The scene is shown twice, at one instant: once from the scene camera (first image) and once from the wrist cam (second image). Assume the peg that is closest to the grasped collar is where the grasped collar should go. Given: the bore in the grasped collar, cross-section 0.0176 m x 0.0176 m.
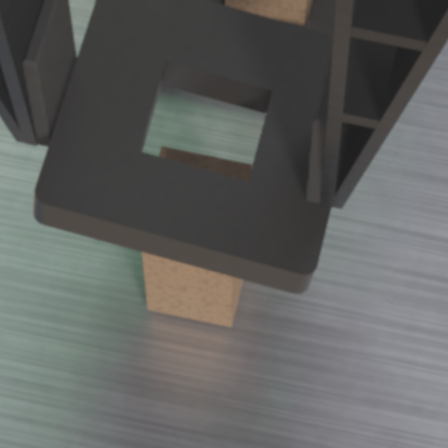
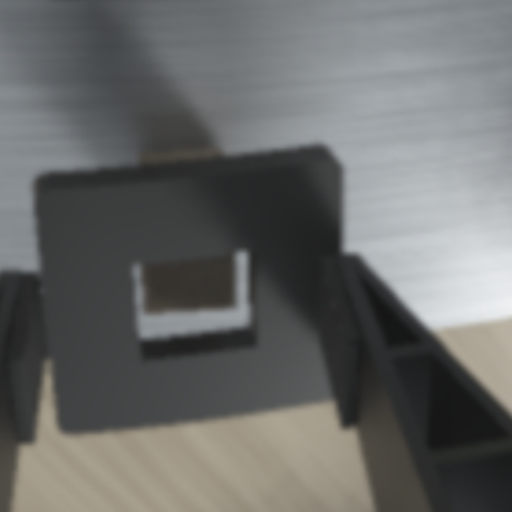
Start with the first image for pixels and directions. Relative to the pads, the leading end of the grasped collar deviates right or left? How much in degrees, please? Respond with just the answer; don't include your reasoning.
left, 7 deg

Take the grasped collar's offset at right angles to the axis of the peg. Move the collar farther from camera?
No

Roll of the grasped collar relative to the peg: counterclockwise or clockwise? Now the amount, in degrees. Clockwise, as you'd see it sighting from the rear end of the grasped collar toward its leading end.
0 deg

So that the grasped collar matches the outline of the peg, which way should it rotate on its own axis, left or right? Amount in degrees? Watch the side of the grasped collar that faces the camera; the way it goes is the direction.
0 deg

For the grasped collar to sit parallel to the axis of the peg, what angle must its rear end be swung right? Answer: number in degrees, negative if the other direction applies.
-8

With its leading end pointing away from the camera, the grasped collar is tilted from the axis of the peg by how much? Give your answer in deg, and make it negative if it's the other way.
-1

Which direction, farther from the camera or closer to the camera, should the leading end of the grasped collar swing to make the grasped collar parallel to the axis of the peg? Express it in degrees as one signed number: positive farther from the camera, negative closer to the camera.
+1
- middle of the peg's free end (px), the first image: (196, 191)
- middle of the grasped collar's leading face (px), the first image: (201, 143)
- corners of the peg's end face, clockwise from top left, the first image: (166, 149), (243, 165), (226, 233), (148, 217)
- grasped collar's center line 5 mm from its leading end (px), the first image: (205, 126)
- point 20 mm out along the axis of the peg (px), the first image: (194, 126)
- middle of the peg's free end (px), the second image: (189, 279)
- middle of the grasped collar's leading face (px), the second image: (190, 286)
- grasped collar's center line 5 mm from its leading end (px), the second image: (195, 302)
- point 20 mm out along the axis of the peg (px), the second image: (193, 350)
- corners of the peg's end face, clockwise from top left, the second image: (145, 248), (228, 243), (231, 308), (150, 313)
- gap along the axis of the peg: 8.4 mm
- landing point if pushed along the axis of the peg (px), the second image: (188, 258)
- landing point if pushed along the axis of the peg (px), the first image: (202, 169)

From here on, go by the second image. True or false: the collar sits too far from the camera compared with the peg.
False

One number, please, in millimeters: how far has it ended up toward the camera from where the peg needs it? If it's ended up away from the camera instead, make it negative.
+4.1 mm

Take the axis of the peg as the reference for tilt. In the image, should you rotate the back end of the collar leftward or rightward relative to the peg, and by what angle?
Leftward, 7°
